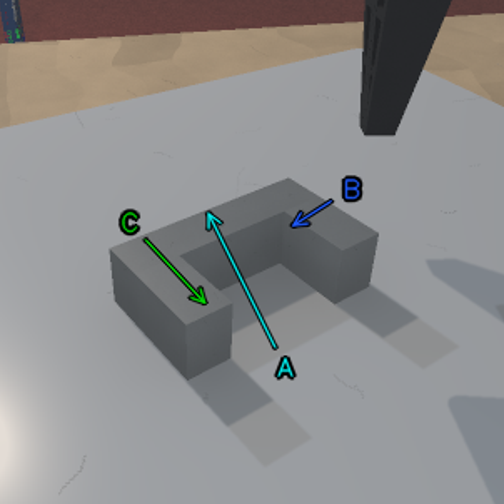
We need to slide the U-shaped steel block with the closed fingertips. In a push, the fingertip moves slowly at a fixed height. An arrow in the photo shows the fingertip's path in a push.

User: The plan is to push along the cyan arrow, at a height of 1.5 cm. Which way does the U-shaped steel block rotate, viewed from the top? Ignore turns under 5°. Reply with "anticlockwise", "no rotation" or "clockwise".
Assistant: clockwise
